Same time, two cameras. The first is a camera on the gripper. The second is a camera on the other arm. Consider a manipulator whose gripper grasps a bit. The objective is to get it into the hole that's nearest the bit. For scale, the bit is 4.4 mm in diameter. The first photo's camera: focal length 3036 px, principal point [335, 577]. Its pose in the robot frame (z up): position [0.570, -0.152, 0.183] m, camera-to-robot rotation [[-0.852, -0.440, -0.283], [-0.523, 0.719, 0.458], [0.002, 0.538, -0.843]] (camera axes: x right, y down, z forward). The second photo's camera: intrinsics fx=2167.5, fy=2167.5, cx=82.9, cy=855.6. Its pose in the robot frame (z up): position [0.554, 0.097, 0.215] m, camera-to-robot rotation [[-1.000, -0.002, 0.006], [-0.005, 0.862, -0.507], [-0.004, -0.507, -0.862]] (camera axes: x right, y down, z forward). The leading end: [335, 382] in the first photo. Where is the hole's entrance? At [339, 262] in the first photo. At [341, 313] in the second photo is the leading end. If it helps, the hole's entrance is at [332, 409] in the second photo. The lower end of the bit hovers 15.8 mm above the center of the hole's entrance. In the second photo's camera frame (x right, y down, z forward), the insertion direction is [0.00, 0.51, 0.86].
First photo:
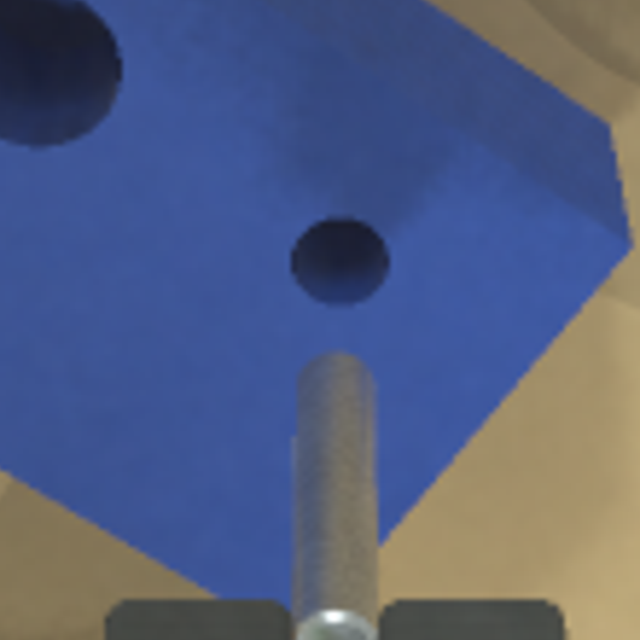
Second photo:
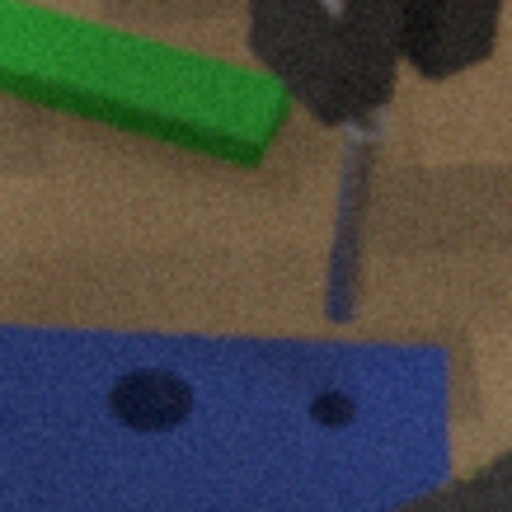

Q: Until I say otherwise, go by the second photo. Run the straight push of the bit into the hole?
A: Yes. It's lined up and straight, so push it straight in.
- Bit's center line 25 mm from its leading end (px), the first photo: [335, 628]
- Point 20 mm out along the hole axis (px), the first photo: [341, 425]
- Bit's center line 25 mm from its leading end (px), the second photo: [365, 139]
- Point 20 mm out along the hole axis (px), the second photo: [349, 287]
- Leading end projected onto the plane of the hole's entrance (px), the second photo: [328, 408]
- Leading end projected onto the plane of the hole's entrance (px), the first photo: [334, 256]
